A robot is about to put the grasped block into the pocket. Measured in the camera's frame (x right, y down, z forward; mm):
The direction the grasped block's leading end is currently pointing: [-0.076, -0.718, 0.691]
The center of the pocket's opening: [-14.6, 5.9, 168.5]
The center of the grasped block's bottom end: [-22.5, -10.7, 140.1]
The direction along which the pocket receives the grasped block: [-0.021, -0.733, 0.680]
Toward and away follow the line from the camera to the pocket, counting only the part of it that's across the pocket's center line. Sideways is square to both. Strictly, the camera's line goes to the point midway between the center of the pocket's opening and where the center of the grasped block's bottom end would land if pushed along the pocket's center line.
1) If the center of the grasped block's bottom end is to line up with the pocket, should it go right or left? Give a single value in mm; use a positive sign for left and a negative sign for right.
-12.5

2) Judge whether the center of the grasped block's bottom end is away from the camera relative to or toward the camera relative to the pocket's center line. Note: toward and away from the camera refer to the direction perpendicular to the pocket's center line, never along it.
Toward

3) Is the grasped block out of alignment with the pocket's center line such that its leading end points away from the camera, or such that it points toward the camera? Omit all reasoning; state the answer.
Away

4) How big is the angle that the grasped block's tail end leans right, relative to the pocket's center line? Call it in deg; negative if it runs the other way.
3
